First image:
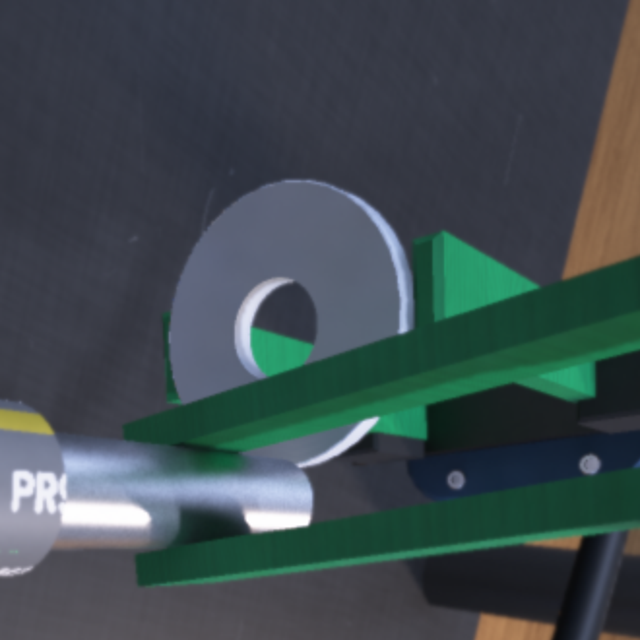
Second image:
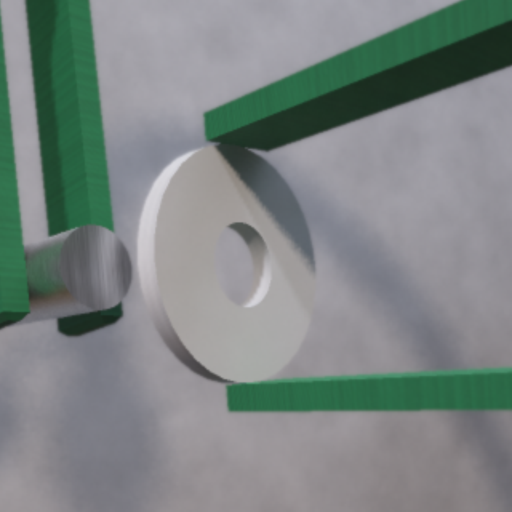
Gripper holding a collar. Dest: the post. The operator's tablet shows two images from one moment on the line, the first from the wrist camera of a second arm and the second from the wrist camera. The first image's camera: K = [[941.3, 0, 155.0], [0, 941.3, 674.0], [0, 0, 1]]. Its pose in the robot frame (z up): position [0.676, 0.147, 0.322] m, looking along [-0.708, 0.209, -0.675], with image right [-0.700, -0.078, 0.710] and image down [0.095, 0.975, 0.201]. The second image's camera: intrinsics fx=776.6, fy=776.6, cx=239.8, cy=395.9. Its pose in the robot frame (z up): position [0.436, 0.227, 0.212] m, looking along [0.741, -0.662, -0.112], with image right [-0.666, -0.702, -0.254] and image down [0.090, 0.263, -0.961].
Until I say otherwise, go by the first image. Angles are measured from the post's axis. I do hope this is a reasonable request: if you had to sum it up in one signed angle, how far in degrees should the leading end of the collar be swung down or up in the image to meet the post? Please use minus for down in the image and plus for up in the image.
+4°

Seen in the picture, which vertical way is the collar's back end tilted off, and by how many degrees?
Up, 4°

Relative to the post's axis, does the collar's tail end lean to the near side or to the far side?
far side
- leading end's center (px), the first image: (274, 329)
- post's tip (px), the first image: (274, 502)
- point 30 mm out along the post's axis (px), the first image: (361, 507)
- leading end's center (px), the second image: (226, 267)
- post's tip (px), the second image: (97, 267)
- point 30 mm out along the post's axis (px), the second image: (212, 237)
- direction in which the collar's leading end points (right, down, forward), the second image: [-0.73, 0.01, 0.68]
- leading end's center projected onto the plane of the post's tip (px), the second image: (220, 269)
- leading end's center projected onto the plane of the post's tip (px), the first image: (268, 328)

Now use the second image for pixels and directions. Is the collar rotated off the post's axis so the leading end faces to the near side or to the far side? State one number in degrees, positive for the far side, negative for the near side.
-4

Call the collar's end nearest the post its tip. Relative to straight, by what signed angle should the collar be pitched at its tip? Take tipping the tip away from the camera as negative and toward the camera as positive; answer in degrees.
-4°
